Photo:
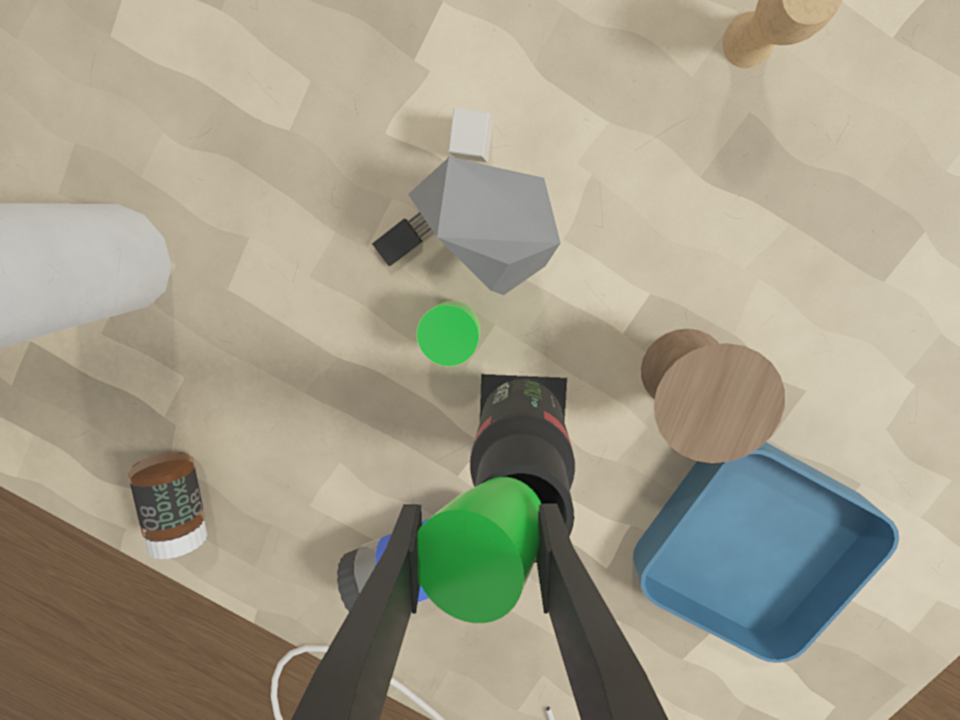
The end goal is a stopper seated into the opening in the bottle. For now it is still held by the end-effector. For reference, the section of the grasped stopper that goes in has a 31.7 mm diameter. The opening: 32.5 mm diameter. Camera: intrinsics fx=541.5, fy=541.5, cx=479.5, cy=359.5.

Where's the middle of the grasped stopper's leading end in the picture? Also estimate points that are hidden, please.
x=507, y=513
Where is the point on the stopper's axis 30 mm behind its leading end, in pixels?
x=476, y=553
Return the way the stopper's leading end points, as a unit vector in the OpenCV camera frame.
[0.35, -0.14, 0.93]
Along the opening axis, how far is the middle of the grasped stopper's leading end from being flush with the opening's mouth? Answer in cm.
1.1 cm
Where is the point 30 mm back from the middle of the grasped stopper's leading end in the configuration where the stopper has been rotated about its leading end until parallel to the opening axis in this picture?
x=504, y=557
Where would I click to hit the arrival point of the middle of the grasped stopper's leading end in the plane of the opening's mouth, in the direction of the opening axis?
x=508, y=499
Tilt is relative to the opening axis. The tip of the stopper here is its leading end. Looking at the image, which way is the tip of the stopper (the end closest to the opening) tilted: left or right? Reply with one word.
right
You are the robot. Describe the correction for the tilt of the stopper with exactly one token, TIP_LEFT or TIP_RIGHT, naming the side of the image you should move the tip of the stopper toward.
TIP_LEFT
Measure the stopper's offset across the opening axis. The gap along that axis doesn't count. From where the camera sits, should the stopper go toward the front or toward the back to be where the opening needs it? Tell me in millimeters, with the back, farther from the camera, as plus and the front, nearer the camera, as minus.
+6 mm
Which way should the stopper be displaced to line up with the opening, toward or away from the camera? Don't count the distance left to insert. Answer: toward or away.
away
